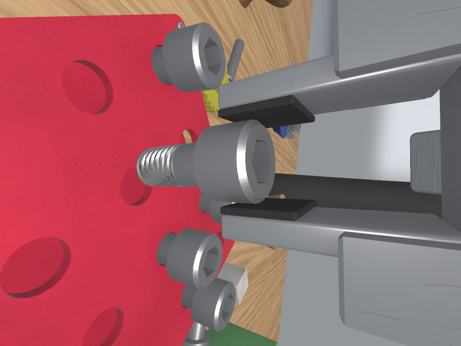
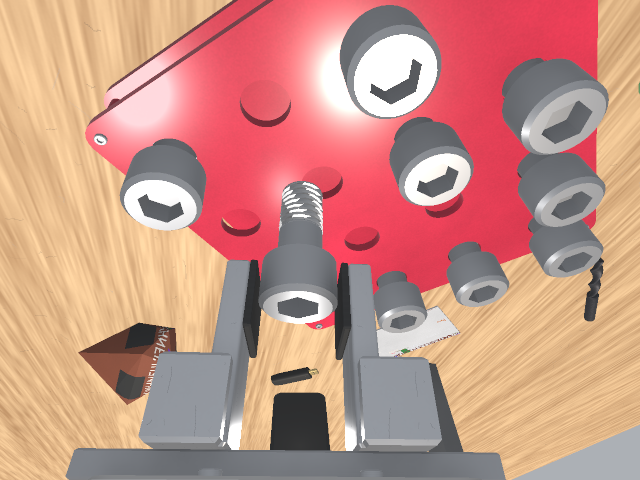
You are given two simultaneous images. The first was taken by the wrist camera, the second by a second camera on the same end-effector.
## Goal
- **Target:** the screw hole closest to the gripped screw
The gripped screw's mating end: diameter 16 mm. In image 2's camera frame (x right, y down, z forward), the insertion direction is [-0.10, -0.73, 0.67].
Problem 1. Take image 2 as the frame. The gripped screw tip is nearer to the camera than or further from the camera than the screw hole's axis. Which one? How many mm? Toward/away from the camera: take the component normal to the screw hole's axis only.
nearer, 2 mm
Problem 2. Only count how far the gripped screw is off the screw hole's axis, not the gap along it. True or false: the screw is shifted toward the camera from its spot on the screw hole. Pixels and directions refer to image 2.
True
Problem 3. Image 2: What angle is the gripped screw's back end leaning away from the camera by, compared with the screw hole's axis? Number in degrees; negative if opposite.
5
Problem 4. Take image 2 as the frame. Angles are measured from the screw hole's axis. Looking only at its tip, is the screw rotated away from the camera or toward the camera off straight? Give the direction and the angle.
Toward the camera, 5°
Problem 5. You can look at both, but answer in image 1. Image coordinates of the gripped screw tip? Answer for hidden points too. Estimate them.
(152, 166)
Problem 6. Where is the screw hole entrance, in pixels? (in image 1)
(138, 186)
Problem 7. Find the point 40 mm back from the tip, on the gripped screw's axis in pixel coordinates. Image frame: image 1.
(236, 162)
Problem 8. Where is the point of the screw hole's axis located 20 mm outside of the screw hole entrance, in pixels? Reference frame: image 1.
(175, 191)
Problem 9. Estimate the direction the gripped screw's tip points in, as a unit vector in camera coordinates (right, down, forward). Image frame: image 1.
[-0.85, 0.02, 0.53]
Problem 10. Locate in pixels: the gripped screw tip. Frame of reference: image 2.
(302, 194)
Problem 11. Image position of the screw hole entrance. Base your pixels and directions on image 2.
(322, 183)
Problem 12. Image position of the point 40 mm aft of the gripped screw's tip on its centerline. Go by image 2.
(298, 284)
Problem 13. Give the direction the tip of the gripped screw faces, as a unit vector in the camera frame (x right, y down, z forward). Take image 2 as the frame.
[0.00, -0.80, 0.61]
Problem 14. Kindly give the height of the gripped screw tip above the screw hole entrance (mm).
7 mm
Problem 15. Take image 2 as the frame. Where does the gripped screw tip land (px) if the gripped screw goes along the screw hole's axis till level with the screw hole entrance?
(301, 182)
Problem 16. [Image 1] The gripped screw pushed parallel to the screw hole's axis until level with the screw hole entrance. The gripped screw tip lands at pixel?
(139, 165)
